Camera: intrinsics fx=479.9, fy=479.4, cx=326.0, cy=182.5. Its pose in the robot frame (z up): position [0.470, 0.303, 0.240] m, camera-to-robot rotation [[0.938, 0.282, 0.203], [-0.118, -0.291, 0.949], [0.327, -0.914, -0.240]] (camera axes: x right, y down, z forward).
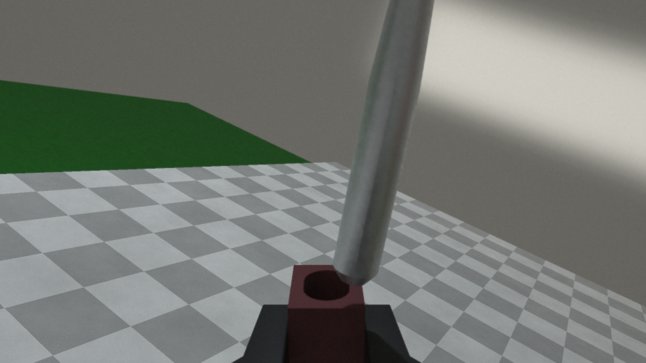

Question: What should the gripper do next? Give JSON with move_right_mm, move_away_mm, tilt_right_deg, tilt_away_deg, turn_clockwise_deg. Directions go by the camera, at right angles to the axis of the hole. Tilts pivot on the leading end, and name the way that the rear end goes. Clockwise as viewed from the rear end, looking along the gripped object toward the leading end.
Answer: {"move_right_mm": -7.6, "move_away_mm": 13.3, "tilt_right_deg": -10, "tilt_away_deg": 0, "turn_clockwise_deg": -8}

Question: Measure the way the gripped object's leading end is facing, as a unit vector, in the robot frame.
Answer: [0.16, 0.02, -0.99]

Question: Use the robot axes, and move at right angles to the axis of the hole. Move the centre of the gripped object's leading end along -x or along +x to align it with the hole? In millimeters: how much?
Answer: -x, 5.2 mm

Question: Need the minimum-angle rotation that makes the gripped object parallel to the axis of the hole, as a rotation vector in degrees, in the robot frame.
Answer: [-1, -10, 0]
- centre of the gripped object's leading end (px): [353, 276]
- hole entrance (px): [326, 284]
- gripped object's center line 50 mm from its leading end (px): [393, 90]
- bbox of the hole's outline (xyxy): [303, 270, 349, 300]
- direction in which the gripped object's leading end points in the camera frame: [-0.17, 0.94, 0.29]
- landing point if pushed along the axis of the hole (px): [352, 309]
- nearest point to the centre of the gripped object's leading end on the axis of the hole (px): [326, 254]
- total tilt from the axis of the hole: 10°
